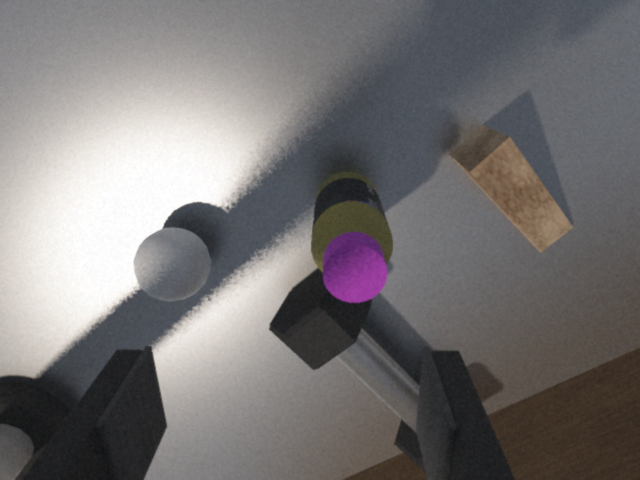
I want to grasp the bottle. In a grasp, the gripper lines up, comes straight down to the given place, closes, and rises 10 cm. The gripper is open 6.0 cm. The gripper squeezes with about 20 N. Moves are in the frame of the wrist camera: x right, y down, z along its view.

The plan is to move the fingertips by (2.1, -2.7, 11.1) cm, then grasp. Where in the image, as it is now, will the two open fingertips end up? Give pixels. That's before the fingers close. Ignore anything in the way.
(286, 254) and (410, 254)

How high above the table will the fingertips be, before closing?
7.7 cm

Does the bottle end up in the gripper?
Yes.

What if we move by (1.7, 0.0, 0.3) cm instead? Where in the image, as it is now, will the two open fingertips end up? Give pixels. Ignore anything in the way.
(233, 383) and (487, 385)
